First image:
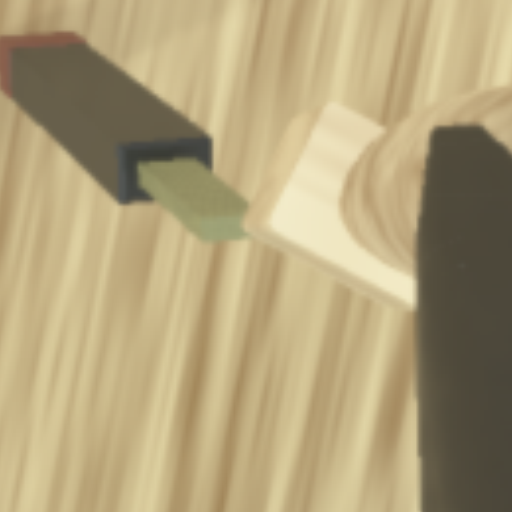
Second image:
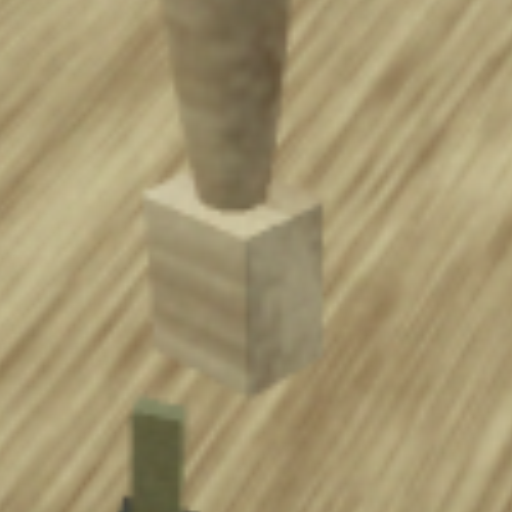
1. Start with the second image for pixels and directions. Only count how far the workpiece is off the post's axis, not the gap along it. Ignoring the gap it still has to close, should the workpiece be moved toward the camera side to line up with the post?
Yes
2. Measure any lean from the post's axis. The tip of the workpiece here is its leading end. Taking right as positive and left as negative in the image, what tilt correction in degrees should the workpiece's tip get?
-6°
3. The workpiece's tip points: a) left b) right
b
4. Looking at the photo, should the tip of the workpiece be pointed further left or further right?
It should be pointed further left.
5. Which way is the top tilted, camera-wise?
Away from the camera.
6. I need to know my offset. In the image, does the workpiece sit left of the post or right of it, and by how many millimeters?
Right of it, 8 mm
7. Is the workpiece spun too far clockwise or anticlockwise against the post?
clockwise
